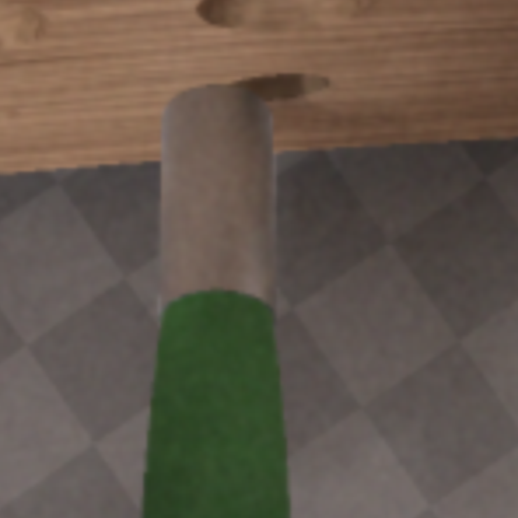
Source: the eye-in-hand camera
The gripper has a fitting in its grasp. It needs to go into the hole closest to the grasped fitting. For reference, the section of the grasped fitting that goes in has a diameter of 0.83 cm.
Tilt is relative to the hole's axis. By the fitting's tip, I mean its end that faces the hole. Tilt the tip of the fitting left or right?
Left
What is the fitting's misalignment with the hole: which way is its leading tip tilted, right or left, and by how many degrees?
Right, 4 degrees
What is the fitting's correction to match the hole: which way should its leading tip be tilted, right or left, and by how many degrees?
Left, 4 degrees
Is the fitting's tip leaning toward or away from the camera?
It's leaning away from the camera.
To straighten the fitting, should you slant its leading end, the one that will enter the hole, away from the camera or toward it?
toward
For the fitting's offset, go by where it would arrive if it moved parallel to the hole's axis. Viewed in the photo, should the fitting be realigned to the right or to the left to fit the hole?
Right
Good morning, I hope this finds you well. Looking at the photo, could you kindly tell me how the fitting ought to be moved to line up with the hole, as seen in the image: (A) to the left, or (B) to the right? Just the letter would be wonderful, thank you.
B
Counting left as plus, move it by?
-4.4 mm
